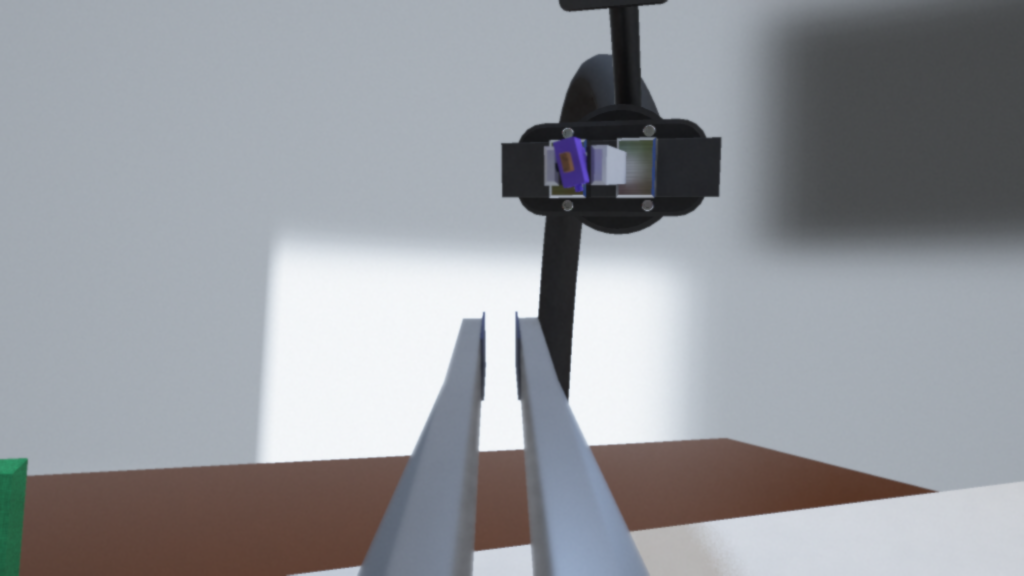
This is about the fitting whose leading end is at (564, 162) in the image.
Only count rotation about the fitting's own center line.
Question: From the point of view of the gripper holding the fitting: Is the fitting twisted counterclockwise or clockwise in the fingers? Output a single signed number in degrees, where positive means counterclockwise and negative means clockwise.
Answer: -14
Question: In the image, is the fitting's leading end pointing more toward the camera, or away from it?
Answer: Toward
